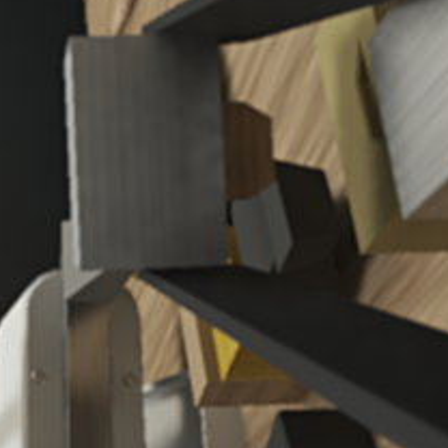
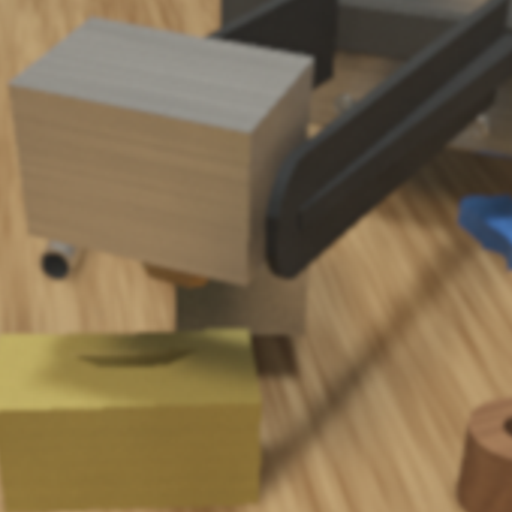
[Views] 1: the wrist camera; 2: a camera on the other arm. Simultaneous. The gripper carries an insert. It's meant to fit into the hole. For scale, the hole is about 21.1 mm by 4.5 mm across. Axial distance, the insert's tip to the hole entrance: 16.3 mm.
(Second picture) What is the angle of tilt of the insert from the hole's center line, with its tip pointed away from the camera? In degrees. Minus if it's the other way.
5
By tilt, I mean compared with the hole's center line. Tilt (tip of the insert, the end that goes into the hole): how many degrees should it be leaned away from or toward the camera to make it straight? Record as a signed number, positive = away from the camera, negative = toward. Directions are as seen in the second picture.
-5°
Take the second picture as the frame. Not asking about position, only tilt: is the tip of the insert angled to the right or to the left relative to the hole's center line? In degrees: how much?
0°
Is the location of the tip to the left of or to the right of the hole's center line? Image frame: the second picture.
Right
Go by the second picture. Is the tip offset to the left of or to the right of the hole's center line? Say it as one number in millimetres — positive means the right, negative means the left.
7
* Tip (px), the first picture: (272, 149)
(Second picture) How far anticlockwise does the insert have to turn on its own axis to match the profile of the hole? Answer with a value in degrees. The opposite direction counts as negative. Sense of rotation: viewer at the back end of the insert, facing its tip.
26
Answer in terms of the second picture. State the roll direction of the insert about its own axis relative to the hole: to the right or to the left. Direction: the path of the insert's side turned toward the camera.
Left
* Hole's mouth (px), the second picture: (133, 359)
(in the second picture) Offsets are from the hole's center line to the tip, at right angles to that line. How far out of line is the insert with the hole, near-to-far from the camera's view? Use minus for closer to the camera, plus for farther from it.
-4 mm
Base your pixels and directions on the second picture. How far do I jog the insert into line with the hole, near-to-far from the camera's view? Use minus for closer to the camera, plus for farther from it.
+4 mm
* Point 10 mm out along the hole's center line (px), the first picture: (308, 101)
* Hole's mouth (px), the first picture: (367, 101)
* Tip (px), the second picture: (172, 280)
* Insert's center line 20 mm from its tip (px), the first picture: (151, 154)
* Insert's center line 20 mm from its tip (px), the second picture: (167, 160)
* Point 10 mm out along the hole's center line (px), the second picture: (130, 305)
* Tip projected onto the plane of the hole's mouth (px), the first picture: (367, 148)
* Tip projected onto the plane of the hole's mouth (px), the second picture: (174, 369)
